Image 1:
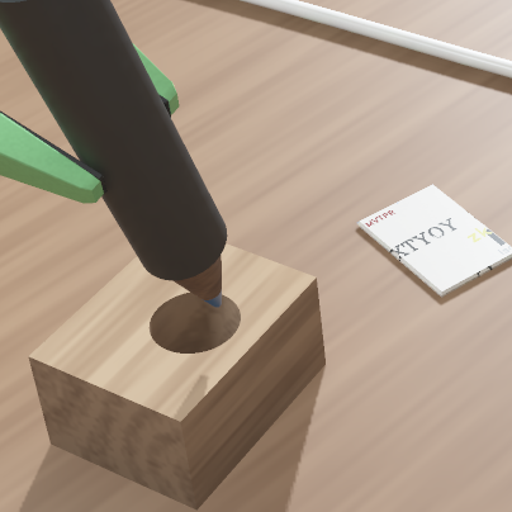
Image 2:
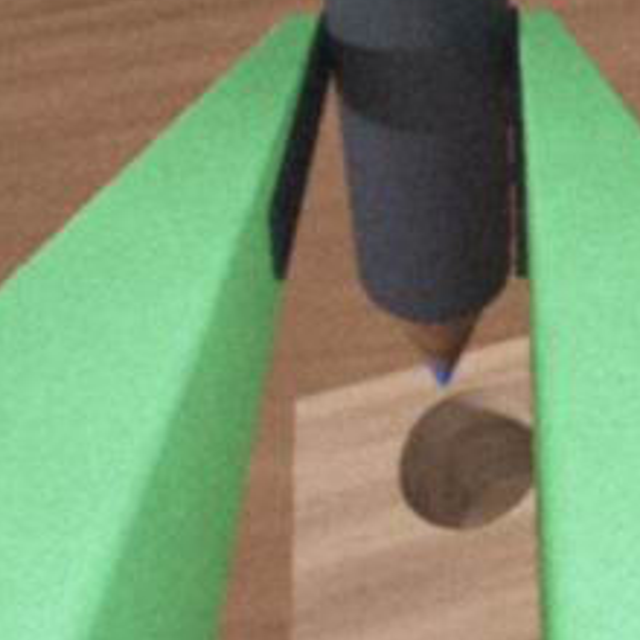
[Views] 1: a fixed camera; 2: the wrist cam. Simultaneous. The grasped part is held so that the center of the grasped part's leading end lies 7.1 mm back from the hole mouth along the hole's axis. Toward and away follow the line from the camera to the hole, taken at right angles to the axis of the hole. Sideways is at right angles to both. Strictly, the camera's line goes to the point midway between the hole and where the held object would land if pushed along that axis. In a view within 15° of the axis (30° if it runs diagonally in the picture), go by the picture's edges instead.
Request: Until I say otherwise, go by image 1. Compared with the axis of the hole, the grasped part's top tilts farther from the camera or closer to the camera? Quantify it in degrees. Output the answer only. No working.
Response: Closer, 13 degrees
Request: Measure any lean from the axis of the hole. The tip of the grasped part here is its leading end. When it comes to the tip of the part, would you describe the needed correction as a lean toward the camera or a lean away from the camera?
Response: Toward
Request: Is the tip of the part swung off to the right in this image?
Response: Yes.
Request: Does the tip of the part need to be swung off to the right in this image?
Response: No.
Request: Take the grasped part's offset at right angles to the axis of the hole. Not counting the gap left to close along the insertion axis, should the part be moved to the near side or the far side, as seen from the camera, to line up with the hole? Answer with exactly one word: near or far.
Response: far
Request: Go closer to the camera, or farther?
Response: Farther.
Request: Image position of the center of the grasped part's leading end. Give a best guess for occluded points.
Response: [217, 303]
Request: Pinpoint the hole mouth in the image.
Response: [195, 321]
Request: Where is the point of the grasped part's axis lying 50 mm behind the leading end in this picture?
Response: [134, 154]
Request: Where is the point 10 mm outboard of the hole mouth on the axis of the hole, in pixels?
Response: [188, 284]
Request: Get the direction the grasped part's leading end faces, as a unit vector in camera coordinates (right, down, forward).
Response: [0.16, 0.60, 0.78]
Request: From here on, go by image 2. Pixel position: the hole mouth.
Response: [470, 455]
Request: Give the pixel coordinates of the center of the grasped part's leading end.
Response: [442, 379]
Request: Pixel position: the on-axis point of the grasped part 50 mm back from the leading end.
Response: [421, 73]
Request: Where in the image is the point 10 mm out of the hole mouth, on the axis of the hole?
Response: [442, 410]
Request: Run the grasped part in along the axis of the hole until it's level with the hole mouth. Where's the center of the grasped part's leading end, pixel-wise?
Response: [462, 411]
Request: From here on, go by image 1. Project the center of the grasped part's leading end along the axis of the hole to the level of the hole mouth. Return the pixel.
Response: [221, 329]
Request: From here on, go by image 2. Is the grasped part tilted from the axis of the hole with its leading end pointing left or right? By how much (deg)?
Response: Left, 16 degrees
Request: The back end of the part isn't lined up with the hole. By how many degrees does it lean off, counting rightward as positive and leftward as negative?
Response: +16°
